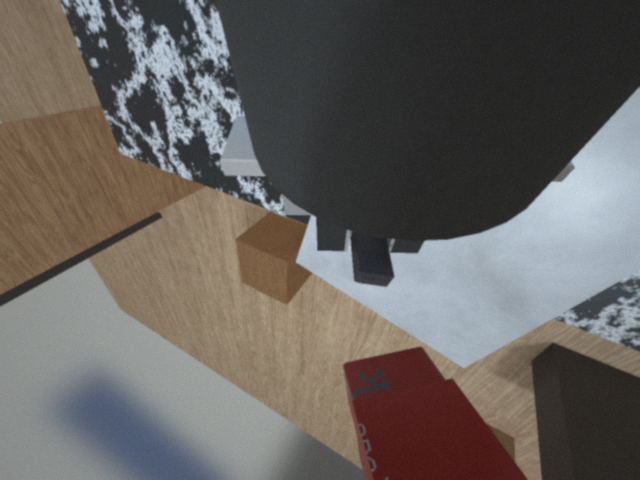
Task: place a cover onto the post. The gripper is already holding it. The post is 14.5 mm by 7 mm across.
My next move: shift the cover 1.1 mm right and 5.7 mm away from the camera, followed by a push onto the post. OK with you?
Not yet. Tilt the cover's back end 14.0° left and 27.5° away from the camera, pivoting on its leading end. Turn it 19.6° clockwise, as seen from its back end. Then make that move, and slide it straight on.

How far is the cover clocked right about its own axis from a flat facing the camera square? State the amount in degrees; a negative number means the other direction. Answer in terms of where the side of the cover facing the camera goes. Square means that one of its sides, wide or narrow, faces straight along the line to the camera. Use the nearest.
15.3
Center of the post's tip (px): [374, 282]
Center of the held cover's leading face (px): [384, 375]
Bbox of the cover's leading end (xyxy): [342, 344, 423, 405]
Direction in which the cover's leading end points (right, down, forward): [-0.13, -0.31, 0.94]
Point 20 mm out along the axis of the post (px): [382, 332]
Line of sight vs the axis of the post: 57.3°
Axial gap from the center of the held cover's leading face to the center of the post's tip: 35.5 mm
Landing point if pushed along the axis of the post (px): [370, 275]
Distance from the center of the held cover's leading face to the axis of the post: 5.8 mm
